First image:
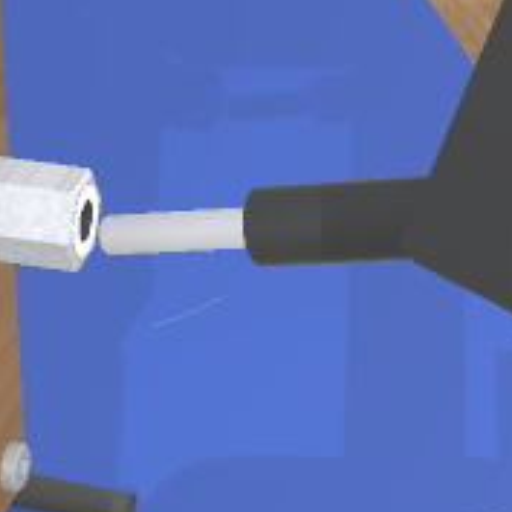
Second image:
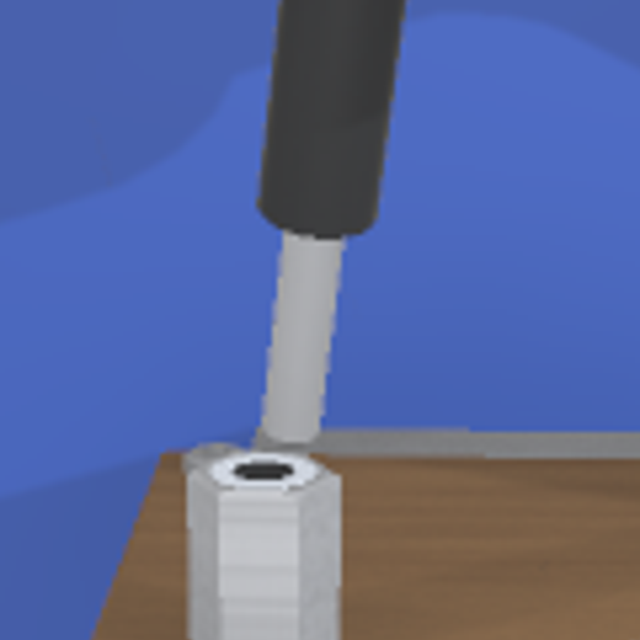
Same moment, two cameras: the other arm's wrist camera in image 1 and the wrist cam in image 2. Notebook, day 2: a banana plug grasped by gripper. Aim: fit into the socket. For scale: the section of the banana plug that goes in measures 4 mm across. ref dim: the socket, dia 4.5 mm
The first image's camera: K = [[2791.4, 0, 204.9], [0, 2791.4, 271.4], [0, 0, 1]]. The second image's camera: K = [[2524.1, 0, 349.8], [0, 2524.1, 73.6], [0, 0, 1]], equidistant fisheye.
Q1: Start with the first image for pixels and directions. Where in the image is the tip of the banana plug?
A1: (104, 235)
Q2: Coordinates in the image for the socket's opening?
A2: (85, 220)
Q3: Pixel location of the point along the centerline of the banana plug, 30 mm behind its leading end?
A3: (371, 220)
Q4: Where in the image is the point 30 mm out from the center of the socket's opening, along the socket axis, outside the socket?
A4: (370, 260)
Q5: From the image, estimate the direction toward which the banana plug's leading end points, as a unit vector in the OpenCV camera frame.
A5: [-0.88, 0.04, 0.48]
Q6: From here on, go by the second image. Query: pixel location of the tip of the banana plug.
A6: (289, 434)
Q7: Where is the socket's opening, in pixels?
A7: (263, 471)
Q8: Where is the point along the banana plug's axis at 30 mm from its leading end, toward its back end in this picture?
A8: (337, 44)
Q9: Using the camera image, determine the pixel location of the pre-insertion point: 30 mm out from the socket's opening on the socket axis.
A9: (261, 44)
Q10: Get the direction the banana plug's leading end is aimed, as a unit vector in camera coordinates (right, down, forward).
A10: [-0.11, 0.89, 0.43]
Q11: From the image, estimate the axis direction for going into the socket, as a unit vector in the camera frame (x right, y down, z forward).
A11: [0.00, 0.98, 0.17]
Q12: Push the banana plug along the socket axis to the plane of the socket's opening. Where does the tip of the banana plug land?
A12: (289, 470)
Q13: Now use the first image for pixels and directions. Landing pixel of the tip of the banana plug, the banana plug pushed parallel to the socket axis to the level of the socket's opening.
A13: (80, 232)
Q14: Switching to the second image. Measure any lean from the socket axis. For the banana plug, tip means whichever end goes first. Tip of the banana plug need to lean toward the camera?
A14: Yes
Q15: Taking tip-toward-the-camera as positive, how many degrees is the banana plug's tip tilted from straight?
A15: -16 degrees
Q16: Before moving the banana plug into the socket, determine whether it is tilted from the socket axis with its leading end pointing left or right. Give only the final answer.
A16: Left
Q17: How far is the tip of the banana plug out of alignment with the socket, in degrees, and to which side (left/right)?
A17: 6 degrees, left
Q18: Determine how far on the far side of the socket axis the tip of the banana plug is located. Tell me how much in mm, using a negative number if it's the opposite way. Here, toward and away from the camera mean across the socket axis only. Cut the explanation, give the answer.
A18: +0.2
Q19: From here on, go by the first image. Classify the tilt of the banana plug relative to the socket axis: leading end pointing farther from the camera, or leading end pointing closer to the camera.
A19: Farther
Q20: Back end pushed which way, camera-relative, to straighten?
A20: Away from the camera.
